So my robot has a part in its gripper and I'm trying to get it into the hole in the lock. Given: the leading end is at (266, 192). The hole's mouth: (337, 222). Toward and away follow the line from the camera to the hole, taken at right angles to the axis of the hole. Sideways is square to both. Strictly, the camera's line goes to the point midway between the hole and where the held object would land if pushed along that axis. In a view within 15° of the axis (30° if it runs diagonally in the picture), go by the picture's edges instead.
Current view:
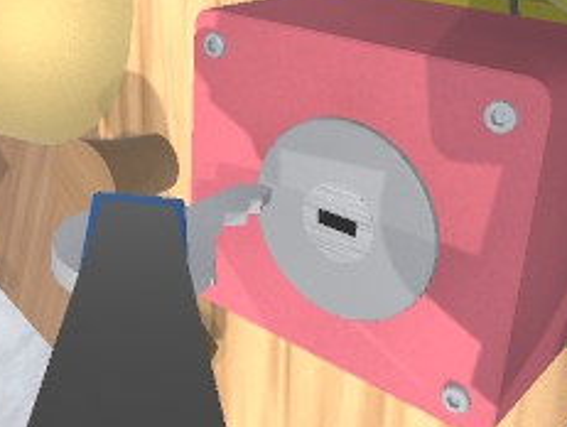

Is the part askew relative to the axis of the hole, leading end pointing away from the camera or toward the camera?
Away
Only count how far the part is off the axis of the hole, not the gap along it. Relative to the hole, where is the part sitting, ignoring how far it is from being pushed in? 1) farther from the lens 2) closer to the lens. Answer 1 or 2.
1
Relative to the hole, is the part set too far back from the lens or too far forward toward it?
Too far back from the lens, 7.2 mm.
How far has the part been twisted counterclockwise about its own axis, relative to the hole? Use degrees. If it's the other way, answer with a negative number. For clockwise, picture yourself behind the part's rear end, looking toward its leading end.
-5
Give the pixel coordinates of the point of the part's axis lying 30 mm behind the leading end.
(125, 258)
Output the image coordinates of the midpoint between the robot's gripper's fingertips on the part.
(135, 244)
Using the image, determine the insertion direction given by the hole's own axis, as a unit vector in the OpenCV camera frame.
[0.67, -0.22, 0.71]
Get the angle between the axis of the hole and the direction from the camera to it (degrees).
40 degrees
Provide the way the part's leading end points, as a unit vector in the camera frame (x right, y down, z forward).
[0.63, -0.21, 0.75]
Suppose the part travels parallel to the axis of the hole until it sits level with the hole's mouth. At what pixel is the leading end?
(279, 186)
